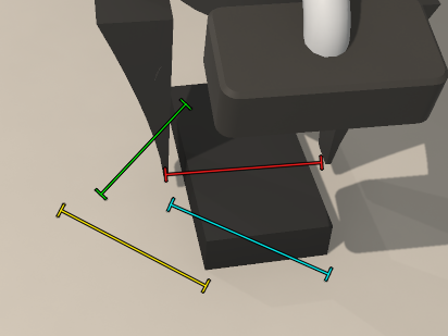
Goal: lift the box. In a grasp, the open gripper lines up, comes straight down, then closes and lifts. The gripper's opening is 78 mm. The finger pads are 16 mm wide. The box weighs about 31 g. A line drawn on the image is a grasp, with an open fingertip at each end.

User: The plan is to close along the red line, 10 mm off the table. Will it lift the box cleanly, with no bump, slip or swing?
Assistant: Yes
